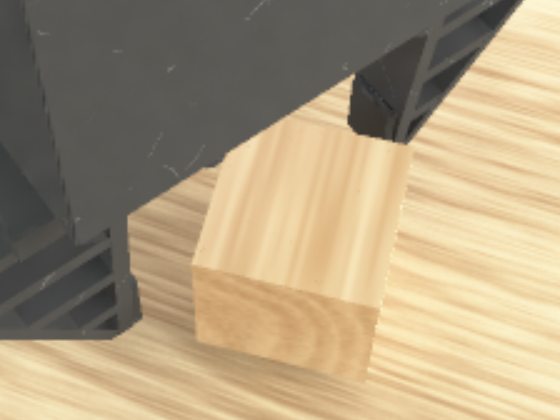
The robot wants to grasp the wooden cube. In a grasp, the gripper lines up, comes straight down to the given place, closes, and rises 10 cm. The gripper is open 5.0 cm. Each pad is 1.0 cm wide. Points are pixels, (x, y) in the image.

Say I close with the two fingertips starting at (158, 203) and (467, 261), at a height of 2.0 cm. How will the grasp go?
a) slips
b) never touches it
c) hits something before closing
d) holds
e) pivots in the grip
d
